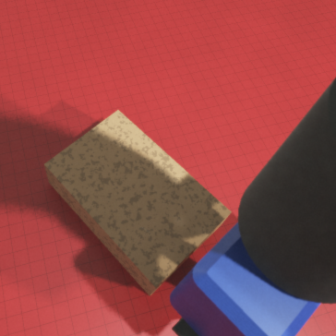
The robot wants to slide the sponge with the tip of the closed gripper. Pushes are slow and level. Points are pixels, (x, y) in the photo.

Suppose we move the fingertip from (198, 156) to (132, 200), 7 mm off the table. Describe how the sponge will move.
It slides along with almost no turn.
